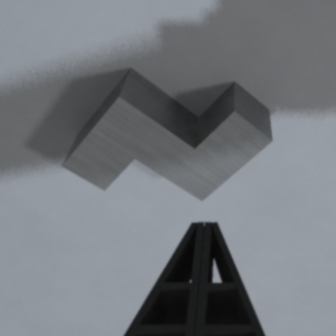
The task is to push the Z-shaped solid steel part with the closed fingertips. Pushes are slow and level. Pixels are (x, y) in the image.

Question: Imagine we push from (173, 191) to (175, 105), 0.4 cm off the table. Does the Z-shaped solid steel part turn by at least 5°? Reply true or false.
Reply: true
